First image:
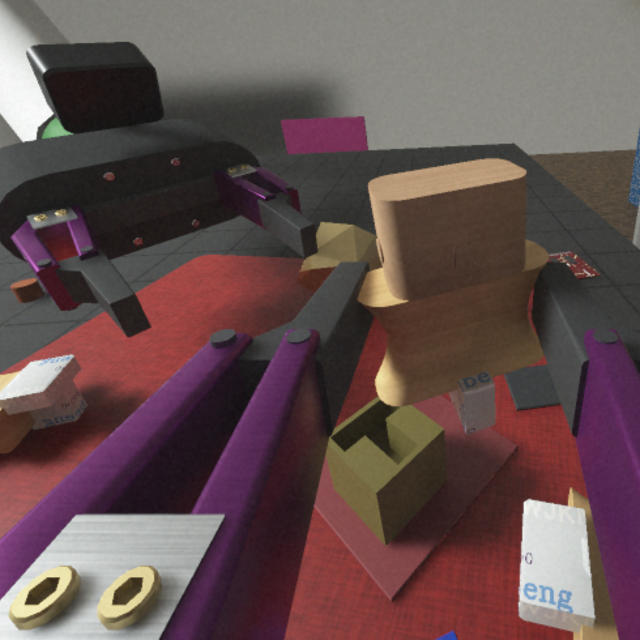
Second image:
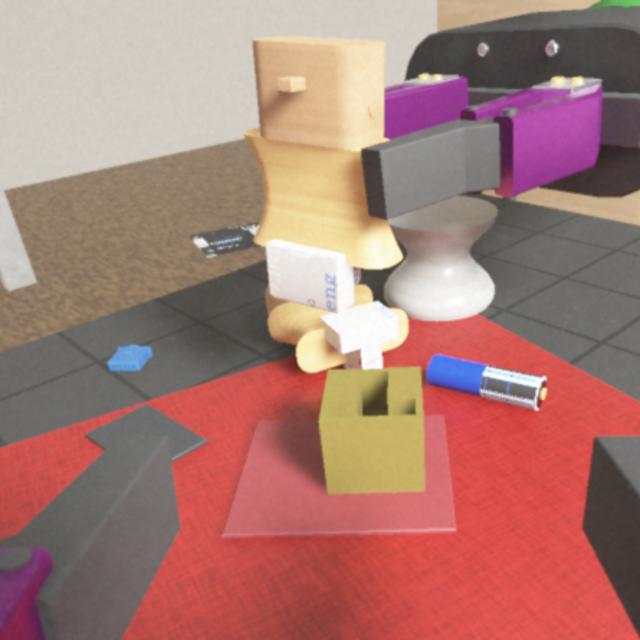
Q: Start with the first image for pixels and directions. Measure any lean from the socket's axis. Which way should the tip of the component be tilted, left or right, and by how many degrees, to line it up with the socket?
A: Left, 2.5 degrees
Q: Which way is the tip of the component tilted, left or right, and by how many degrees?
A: Right, 2.5 degrees
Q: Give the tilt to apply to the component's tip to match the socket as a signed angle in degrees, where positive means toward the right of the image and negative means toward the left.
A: -2.5°
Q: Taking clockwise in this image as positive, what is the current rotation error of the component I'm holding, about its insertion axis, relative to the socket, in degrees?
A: +29.2°
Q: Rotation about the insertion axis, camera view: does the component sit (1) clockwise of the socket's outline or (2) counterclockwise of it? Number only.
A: 1
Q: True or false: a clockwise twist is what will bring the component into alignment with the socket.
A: False
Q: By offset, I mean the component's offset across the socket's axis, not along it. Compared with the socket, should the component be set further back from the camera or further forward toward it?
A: Further back
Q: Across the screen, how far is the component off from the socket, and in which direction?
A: 31.8 mm to the right
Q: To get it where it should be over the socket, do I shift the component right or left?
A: left
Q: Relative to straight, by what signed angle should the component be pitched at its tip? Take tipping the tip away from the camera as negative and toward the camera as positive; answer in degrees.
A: +2.5°
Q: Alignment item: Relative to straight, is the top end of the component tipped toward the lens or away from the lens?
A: The top end is tipped 2.5° toward the lens.
